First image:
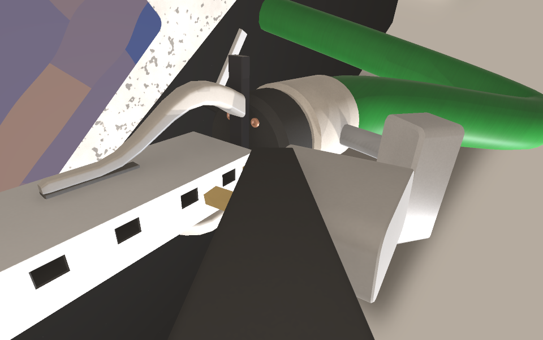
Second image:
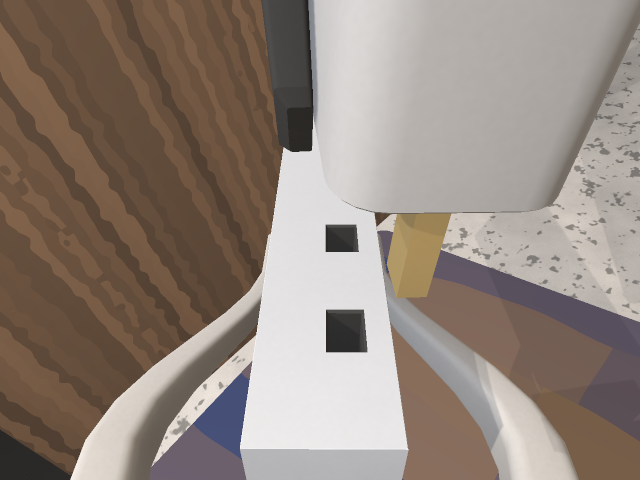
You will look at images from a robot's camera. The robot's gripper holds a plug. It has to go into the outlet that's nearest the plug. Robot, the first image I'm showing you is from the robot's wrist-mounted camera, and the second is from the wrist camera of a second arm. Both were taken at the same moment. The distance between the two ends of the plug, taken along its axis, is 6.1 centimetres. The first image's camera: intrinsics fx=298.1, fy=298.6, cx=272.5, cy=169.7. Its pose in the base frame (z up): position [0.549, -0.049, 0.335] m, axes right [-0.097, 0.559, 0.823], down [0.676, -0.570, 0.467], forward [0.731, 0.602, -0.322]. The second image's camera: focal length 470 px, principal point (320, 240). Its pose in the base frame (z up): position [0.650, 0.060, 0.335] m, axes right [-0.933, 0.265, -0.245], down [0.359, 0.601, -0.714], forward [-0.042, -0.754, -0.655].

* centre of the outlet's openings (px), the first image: (210, 187)
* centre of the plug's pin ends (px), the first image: (229, 180)
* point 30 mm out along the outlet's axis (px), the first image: (270, 213)
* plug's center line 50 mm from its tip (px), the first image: (358, 219)
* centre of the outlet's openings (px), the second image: (343, 278)
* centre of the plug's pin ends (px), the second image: (388, 230)
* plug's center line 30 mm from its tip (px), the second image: (429, 22)
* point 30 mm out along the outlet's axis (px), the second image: (349, 106)
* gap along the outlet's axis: 10.3 mm
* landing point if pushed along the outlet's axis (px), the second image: (383, 279)
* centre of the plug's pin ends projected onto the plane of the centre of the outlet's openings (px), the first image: (210, 172)
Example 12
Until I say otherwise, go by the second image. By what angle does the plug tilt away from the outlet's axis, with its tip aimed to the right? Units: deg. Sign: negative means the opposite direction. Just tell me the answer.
-4
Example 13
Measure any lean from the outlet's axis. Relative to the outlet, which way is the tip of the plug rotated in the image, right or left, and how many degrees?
Left, 4 degrees
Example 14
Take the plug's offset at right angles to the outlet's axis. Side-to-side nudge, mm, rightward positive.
-6.6 mm
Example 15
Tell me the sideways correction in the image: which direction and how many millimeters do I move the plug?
Left, 6.6 mm
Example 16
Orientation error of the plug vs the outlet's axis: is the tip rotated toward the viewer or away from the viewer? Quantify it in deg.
away, 2°
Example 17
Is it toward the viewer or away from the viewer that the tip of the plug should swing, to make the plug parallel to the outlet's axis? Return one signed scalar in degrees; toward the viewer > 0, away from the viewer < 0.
2
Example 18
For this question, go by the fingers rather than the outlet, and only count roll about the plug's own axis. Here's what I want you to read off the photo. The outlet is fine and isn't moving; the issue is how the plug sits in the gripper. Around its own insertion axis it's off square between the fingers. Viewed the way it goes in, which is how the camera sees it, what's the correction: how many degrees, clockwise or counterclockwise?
2 degrees clockwise
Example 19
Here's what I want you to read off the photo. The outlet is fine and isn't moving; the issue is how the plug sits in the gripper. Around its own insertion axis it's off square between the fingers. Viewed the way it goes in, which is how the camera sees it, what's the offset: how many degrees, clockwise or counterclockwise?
2 degrees counterclockwise
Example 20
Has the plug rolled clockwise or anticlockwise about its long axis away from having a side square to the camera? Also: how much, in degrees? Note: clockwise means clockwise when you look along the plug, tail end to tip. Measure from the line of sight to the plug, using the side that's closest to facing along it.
anticlockwise, 19°
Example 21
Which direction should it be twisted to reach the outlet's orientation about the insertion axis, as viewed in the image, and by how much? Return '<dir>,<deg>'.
clockwise,6
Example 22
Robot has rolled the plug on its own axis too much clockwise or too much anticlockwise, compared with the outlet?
anticlockwise
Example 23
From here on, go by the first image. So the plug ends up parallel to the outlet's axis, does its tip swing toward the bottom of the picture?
no
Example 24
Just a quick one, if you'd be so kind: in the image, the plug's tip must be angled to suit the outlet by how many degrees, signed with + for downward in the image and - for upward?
-4°
